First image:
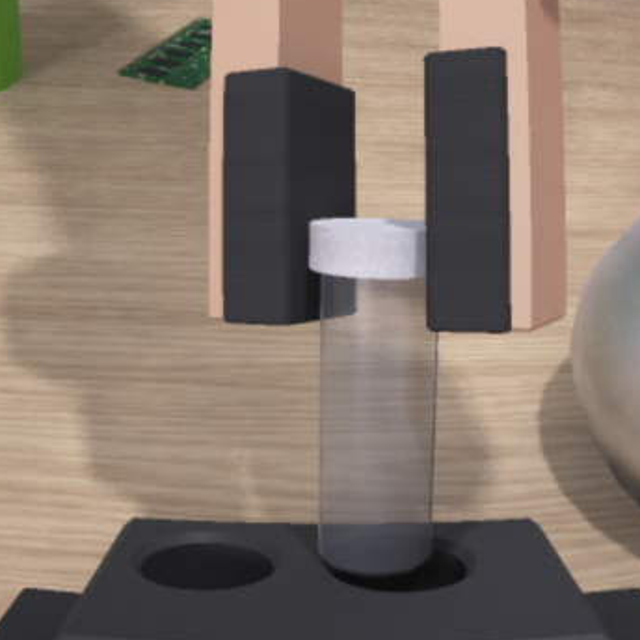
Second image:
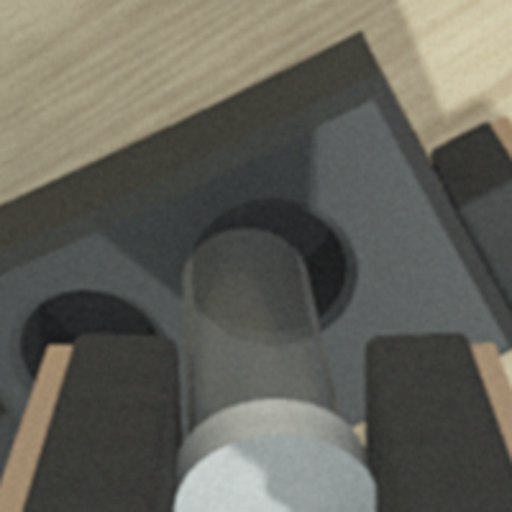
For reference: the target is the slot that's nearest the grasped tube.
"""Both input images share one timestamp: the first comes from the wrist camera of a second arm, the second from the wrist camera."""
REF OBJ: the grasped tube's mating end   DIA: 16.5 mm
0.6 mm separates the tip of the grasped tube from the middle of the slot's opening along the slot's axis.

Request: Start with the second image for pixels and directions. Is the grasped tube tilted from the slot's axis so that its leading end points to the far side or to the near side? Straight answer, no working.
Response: near side
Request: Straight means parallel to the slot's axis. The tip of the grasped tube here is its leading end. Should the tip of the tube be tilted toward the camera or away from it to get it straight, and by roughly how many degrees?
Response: Away from the camera, 3°
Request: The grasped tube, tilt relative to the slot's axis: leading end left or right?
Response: left
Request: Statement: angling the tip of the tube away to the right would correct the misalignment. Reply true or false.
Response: true
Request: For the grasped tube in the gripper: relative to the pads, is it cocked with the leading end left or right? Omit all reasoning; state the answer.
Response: left
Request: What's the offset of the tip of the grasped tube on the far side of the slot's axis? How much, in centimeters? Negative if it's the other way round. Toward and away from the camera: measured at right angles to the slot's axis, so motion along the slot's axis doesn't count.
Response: 0.0
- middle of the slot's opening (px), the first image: (399, 560)
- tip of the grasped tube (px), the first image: (374, 554)
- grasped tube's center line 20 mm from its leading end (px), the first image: (377, 428)
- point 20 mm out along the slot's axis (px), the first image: (401, 432)
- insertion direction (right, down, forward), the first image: [-0.01, 1.00, -0.04]
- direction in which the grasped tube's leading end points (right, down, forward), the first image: [-0.03, 1.00, 0.01]
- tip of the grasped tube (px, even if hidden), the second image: (244, 279)
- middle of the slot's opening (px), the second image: (273, 274)
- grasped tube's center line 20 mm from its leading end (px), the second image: (255, 358)
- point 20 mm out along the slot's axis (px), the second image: (281, 347)
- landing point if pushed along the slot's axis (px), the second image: (244, 277)
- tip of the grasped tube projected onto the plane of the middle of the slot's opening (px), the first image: (374, 557)
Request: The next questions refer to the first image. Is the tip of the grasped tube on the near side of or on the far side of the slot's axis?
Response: far side
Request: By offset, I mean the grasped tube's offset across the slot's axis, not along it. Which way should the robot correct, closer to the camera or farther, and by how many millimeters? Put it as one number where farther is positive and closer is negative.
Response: -1 mm
